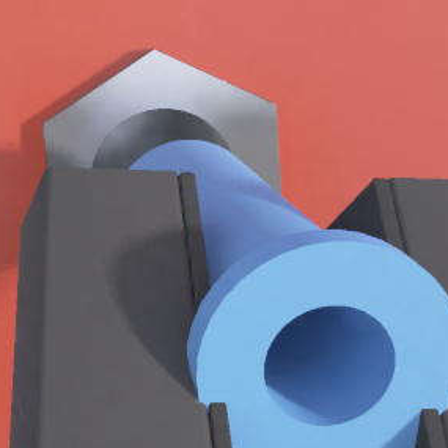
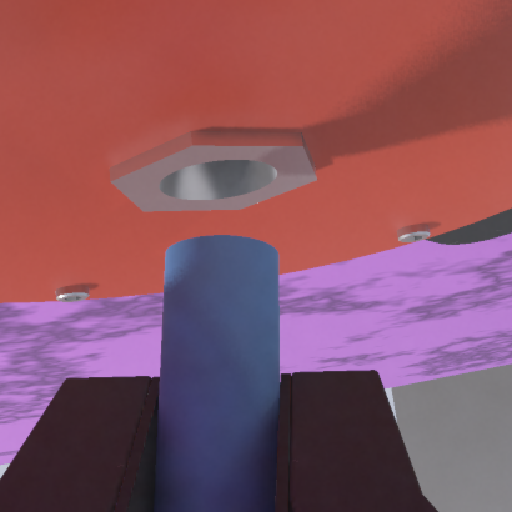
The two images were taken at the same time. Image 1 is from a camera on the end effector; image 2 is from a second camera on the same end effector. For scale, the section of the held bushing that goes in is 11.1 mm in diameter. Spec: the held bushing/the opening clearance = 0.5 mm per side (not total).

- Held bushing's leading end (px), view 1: (184, 207)
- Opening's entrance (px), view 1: (163, 178)
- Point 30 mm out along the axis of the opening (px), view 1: (239, 266)
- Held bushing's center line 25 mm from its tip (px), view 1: (305, 340)
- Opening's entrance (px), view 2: (218, 180)
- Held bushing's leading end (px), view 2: (222, 255)
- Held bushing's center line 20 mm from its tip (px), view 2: (218, 466)
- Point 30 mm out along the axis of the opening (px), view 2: (255, 488)
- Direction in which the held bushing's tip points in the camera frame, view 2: [-0.03, -0.90, 0.44]
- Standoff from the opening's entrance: 0.80 cm
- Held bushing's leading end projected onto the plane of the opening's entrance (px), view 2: (213, 178)
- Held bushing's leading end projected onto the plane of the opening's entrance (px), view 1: (168, 188)
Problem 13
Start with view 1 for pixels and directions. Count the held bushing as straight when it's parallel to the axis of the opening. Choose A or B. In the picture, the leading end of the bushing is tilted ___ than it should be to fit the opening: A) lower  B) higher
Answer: B
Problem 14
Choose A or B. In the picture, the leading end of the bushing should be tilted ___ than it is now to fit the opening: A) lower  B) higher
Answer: A
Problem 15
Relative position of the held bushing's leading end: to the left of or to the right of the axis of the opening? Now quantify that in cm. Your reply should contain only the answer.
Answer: Right, 0.04 cm
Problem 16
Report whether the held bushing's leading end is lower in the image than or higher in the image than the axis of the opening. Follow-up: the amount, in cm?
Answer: Lower, 0.08 cm
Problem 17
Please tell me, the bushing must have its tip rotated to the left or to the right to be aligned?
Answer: To the right.
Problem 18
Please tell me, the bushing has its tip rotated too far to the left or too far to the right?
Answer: Too far to the left.
